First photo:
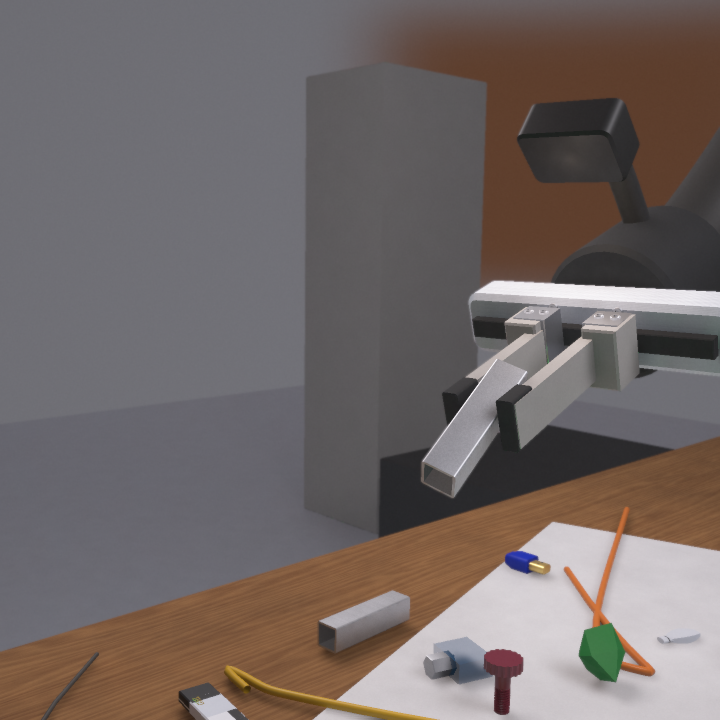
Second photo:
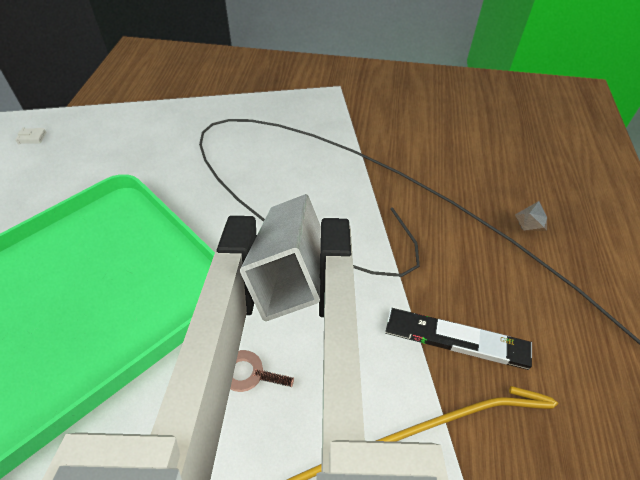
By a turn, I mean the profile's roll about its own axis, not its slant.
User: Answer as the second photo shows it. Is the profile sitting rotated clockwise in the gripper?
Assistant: no
